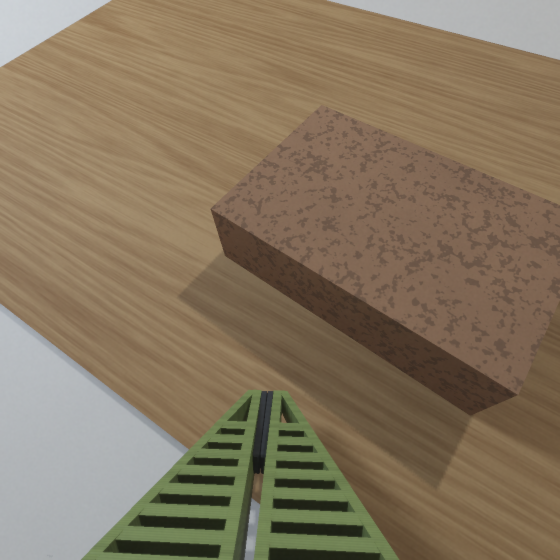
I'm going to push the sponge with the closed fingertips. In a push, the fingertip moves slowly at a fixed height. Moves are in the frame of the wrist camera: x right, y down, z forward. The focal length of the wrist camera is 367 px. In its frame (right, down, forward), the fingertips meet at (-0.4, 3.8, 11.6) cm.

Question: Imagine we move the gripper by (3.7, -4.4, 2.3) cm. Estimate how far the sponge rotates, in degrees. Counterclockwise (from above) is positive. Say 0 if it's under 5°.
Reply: 0
